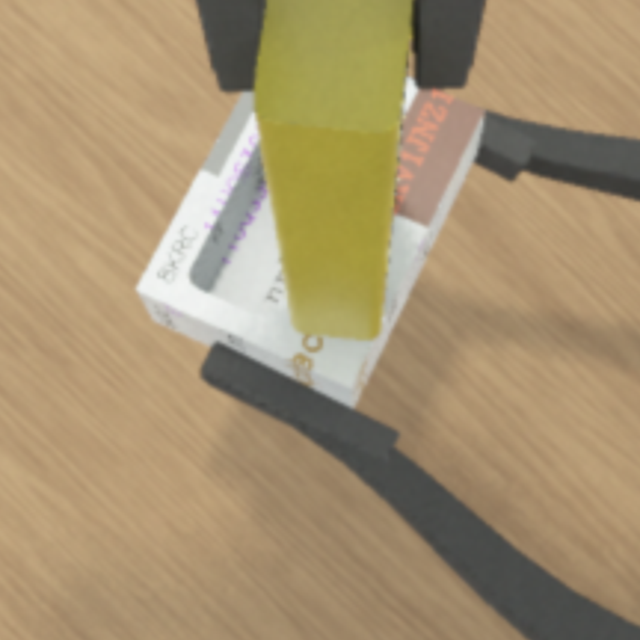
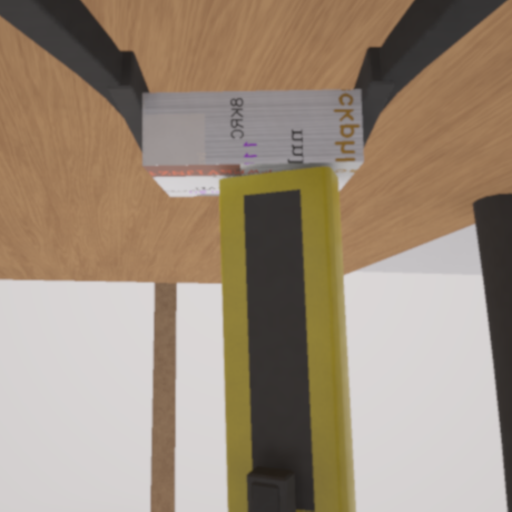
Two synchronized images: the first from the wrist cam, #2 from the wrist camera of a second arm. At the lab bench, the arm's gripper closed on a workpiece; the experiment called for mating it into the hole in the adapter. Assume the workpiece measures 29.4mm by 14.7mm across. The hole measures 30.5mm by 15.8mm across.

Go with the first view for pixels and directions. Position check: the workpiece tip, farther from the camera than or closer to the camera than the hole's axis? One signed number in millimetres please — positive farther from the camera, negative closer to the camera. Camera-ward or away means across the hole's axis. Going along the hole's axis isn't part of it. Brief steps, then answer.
The first view: tip at [344, 251], hole at [266, 221]
The second view: tip at [279, 179], hole at [278, 185]
Let g be the gap along the axis, d the offset away from the first view's camera, and s the offset to the right in the first view
s ≈ 12.1 mm
In the first view it looks -7.2 mm out along the axis: 0.36 g + 0.93 d - 0.07 s = -7.2
In the second view it looks -1.6 mm out along the axis: 0.98 g + 0.11 d - 0.18 s = -1.6
Solving: g = 1.4 mm, d = -7.4 mm
Final answer: -7.4

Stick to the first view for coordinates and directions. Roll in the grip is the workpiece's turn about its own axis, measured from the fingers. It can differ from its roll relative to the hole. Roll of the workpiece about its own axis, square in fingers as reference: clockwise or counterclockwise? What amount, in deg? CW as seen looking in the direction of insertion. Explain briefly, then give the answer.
Across its tip, its midline runs from [300, 246] to [389, 255]
Square in the fingers, that would run from [299, 251] to [389, 250]
So it's rolled about 7° clockwise
Final answer: Clockwise, 7 degrees

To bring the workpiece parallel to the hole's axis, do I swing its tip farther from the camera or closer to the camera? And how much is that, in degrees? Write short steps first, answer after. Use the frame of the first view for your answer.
Tip at [344, 251]
50 mm back along its center line: [342, 127]
If it were straight, that would be at [338, 120]
The difference has a component of 8.1 px closer to the camera
At about 7.3 px/mm, that's 8.1 / 7.3 = 1.1 mm
Its rear end leans asin(1.1 / 50) = 1° that way, so its tip points farther from the camera
Final answer: Closer, 1 degree

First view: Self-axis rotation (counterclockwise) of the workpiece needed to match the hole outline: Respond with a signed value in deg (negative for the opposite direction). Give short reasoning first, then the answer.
Across its tip, its midline runs from [300, 246] to [389, 255]
Matched to the hole, that would run from [304, 232] to [385, 269]
So it's rolled about 19° counterclockwise
Final answer: -19
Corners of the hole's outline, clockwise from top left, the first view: [264, 126], [349, 163], [268, 321], [182, 282]
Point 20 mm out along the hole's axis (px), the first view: [257, 175]
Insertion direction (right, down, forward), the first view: [0.01, 0.27, 0.96]
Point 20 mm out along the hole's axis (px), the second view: [279, 253]
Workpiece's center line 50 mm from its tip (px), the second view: [286, 374]
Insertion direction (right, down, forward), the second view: [-0.02, -1.00, 0.09]
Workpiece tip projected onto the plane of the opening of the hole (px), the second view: [278, 173]
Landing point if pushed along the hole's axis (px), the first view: [345, 253]
